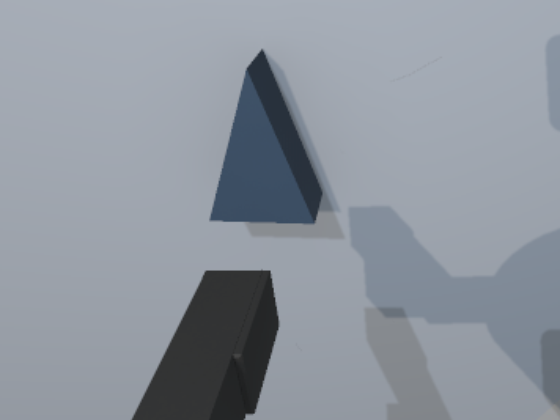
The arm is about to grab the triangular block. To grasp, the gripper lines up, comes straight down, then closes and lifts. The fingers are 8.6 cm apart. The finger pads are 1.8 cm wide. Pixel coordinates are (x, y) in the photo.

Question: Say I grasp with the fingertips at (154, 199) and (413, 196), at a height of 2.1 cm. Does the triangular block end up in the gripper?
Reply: No
